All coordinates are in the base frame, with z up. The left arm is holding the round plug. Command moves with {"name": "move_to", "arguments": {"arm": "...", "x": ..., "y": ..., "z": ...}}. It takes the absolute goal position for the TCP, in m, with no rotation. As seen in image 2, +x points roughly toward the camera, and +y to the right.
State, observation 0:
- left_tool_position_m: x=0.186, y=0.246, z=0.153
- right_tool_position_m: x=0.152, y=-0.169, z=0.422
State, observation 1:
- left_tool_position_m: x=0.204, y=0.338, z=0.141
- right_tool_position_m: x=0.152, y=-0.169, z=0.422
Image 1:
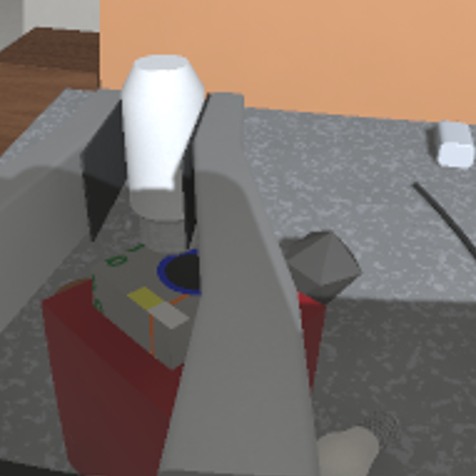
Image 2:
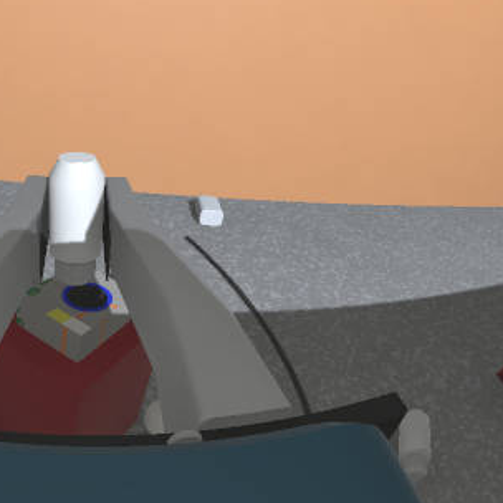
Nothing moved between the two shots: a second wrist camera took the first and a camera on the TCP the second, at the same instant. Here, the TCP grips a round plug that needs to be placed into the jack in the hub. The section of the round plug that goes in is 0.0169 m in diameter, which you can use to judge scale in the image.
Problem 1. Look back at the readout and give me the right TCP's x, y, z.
x=0.152, y=-0.169, z=0.422
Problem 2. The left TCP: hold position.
{"name": "move_to", "arguments": {"arm": "left", "x": 0.204, "y": 0.338, "z": 0.141}}
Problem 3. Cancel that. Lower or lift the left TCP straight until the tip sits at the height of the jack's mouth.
{"name": "move_to", "arguments": {"arm": "left", "x": 0.204, "y": 0.338, "z": 0.131}}
